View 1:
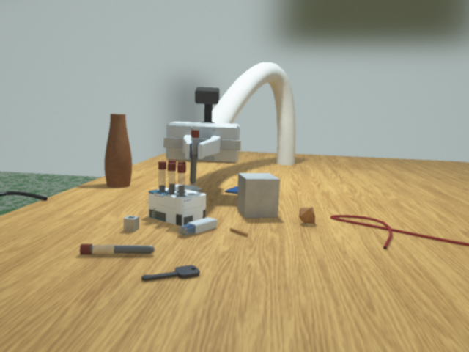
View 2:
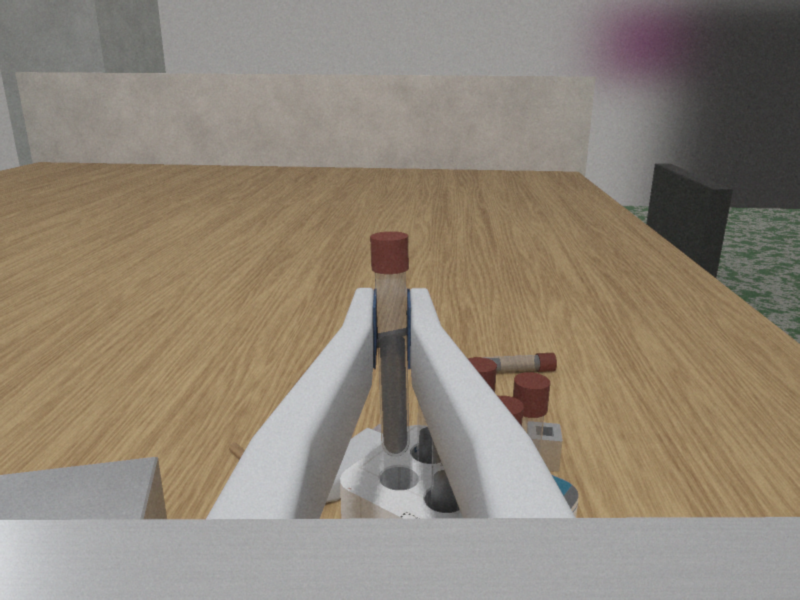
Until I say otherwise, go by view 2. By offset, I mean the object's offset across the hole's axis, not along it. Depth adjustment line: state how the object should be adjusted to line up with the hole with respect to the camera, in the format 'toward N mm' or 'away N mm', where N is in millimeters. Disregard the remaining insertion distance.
away 4.0 mm
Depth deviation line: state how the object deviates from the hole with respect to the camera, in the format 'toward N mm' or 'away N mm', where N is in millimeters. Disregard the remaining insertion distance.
toward 4.0 mm
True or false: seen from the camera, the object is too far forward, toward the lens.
True
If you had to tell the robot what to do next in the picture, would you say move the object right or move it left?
I'd say move it right.
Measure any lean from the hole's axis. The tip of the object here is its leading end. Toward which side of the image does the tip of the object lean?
Right
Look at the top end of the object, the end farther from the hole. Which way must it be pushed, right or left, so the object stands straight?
Right
